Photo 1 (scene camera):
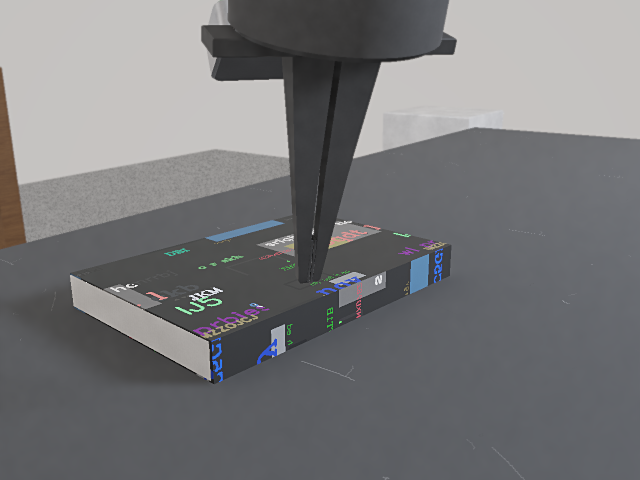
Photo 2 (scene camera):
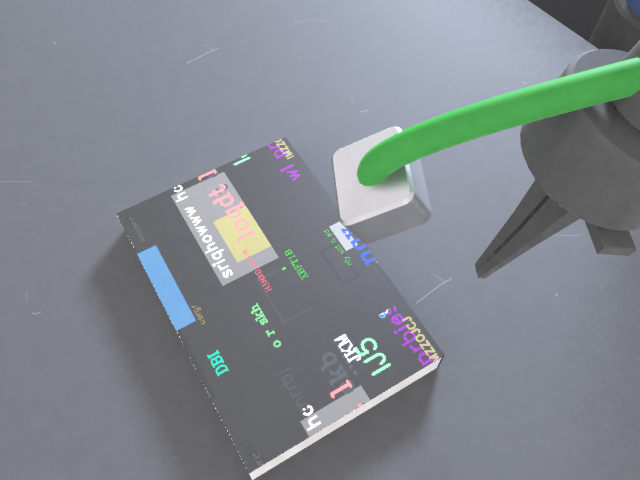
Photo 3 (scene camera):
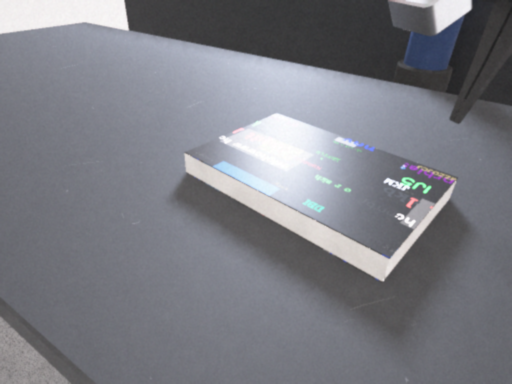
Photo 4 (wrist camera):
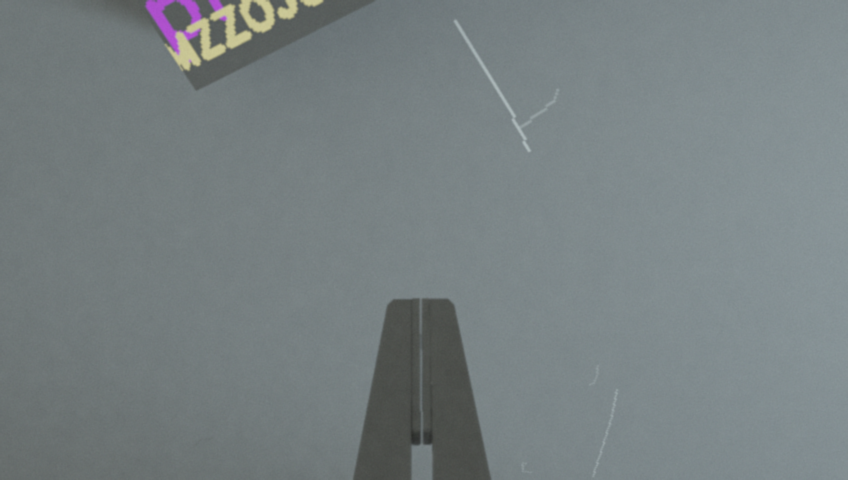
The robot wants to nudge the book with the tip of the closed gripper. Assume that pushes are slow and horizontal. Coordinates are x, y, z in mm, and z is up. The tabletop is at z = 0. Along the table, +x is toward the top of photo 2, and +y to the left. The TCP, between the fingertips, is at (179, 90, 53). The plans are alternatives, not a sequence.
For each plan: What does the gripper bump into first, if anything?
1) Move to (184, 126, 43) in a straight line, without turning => Nothing
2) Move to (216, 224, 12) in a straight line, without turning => The book
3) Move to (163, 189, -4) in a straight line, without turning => The book
